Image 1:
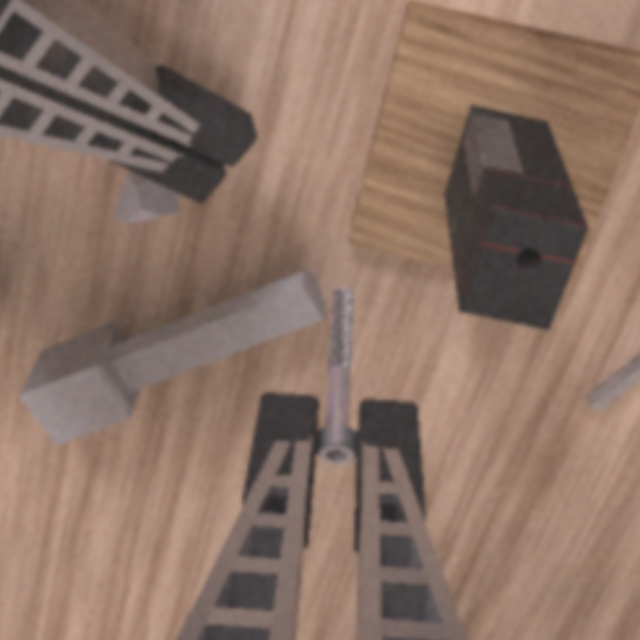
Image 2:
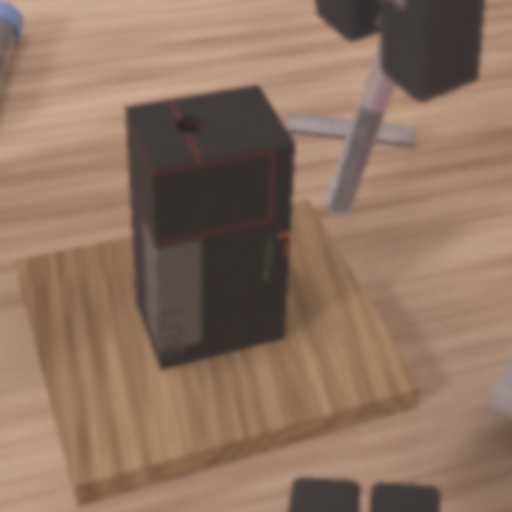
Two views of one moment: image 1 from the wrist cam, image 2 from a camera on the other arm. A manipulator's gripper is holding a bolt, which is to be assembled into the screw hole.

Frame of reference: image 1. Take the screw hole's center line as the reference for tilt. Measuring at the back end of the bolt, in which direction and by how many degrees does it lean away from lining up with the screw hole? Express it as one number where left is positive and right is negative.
+1.8°
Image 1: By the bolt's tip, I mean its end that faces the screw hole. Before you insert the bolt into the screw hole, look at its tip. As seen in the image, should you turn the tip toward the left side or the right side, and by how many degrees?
The left side, 1.8 degrees
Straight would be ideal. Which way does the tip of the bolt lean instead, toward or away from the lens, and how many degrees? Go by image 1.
Toward the lens, 15.8°
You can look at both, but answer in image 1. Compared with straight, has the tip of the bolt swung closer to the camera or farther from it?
closer
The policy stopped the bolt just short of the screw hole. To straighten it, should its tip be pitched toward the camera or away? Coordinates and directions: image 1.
Its tip should be pitched away from the camera.
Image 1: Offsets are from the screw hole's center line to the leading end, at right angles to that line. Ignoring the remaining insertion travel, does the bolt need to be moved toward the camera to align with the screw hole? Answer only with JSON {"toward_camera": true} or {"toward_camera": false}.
{"toward_camera": true}
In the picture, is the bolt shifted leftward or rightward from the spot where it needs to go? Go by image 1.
It's shifted leftward.
